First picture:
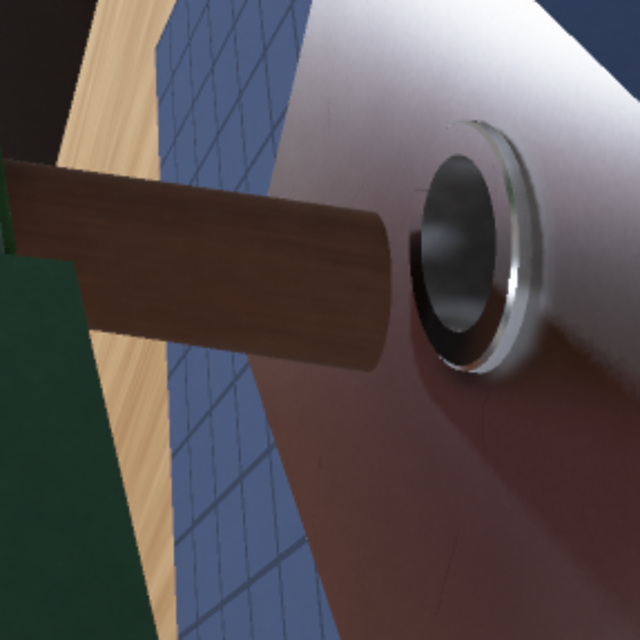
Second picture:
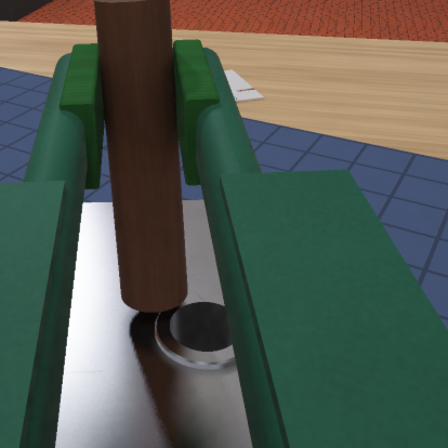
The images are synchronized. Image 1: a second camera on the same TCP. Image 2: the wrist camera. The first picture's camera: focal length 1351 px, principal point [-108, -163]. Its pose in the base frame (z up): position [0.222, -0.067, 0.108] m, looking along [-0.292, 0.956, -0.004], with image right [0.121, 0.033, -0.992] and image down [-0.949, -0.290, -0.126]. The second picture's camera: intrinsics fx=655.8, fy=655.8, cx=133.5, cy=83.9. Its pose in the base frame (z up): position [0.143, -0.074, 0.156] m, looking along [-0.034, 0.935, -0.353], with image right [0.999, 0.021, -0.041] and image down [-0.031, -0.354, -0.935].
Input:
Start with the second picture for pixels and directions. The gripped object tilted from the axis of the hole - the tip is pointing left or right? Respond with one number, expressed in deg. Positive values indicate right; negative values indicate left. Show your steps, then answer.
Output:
Tip at [154, 292]
50 mm back along its center line: [139, 96]
If it were straight, that would be at [147, 103]
The difference has a component of 9.0 px left
At about 4.51 px/mm, that's 9.0 / 4.51 = 2.0 mm
Its back end leans asin(2.0 / 50) = 2° that way, so its tip points right
Answer: +2
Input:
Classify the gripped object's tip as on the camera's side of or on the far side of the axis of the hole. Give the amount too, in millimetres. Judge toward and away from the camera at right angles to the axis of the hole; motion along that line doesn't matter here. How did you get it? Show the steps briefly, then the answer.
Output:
The second picture: tip at [154, 292], hole at [205, 325]
The first picture: tip at [369, 290], hole at [456, 241]
Let g be the gap along the axis, d the offset away from the second picture's camera, and s the offset to the right in the second picture
s ≈ -12.0 mm
In the second picture it looks 7.2 mm out along the axis: 0.76 g + 0.65 d + 0.03 s = 7.2
In the first picture it looks 6.1 mm across the axis (down is positive): -0.54 d - 0.84 s = 6.1
Solving: g = 3.6 mm, d = 7.4 mm
Answer: far side, 7.4 mm
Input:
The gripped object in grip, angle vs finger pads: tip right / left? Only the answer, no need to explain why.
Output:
right
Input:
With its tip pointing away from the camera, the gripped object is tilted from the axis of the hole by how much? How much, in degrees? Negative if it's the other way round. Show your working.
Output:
If it were straight, the gripped object would be seen about 52° from end-on
It's seen about 57° from end-on
Its back end leans 57 - 52 = 5° away from the camera, so its tip points towards the camera
Answer: -5
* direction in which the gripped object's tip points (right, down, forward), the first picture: [0.99, 0.12, -0.10]
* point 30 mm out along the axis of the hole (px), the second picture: [204, 215]
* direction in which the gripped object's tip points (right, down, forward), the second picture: [0.08, 0.96, 0.26]
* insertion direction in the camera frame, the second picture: [0.04, 0.93, 0.35]
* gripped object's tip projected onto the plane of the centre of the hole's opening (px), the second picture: [154, 304]
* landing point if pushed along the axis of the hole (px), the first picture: [402, 294]
